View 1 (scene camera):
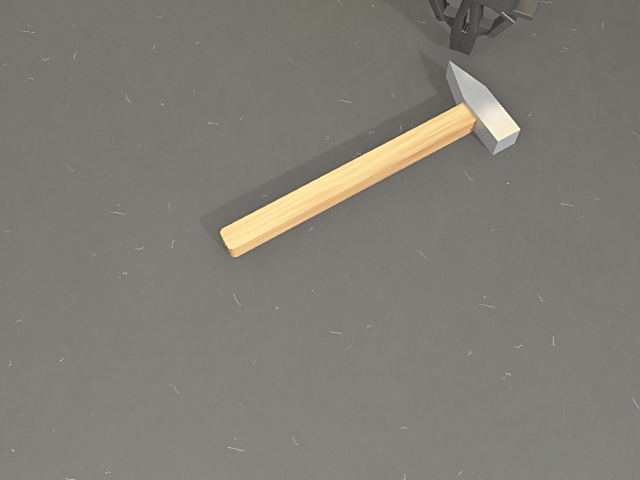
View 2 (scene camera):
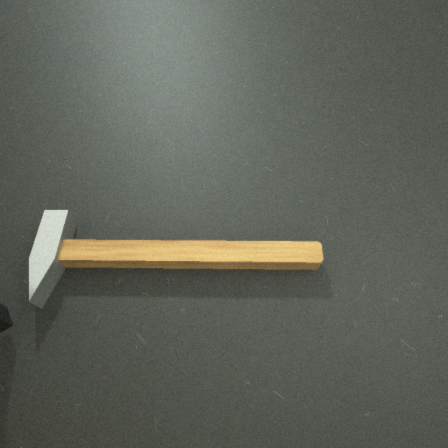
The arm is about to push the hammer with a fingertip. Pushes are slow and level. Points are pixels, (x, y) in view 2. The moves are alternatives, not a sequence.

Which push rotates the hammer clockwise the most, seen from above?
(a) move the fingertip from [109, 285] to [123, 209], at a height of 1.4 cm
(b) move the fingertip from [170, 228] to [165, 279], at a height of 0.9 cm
(b)

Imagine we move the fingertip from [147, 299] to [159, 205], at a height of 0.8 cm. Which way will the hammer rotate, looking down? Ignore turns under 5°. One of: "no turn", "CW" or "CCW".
CCW

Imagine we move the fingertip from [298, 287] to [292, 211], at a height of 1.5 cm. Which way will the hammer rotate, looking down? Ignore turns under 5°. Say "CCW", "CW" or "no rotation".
CCW

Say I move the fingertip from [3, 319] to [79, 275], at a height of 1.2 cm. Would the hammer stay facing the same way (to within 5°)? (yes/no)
no

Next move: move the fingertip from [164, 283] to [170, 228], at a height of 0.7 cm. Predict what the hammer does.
It slides, and turns counterclockwise by about 25° (seen from above).

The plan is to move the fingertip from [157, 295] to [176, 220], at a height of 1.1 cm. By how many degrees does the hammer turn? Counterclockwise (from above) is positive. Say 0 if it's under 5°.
28
